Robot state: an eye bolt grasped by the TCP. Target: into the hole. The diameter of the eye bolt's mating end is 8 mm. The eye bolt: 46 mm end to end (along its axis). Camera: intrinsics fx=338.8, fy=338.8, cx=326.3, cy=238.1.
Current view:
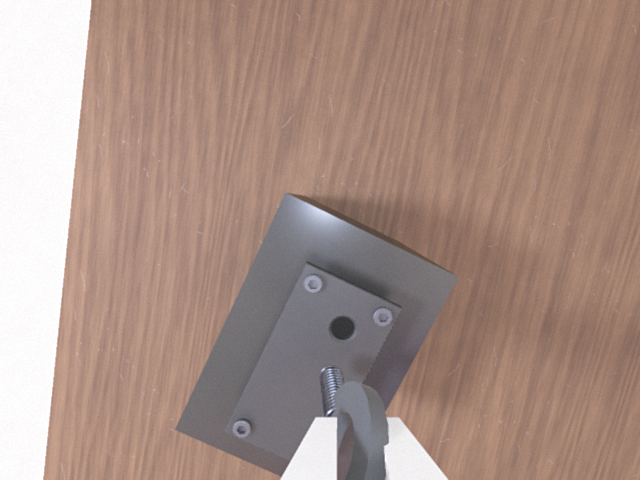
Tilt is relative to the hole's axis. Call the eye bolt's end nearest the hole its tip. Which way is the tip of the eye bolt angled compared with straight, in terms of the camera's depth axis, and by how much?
Toward the camera, 9°
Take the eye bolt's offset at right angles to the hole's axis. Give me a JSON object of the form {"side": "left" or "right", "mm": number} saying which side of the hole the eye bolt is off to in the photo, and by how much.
{"side": "left", "mm": 5.2}
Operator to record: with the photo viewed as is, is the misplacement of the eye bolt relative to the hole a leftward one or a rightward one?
Leftward
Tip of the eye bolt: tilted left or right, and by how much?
Left by 5°
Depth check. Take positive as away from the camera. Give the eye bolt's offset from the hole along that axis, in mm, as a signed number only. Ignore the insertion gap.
+10.8
